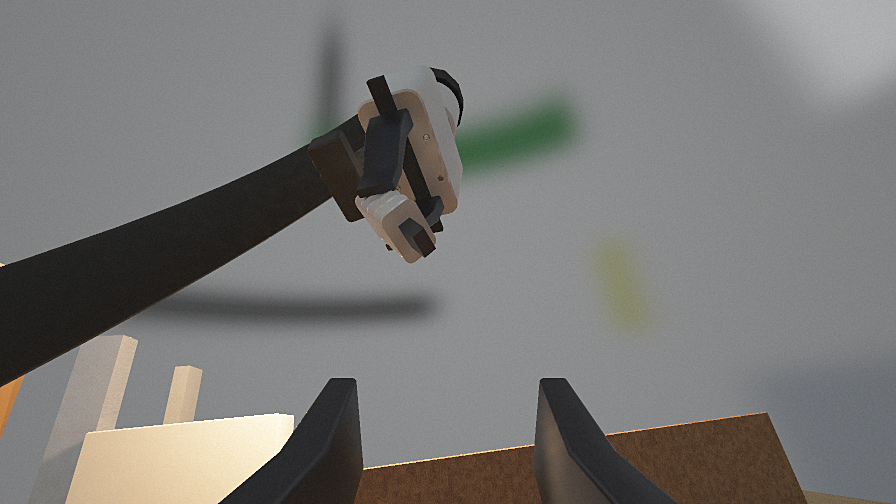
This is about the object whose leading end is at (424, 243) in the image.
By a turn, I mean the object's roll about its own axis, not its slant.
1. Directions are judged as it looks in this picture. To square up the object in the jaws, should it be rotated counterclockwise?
no
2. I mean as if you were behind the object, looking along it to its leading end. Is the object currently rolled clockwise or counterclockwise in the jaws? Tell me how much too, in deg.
clockwise, 6°
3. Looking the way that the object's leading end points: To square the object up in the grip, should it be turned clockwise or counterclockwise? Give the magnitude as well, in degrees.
counterclockwise, 6°
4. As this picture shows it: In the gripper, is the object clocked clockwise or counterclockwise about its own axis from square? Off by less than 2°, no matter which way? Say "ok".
counterclockwise
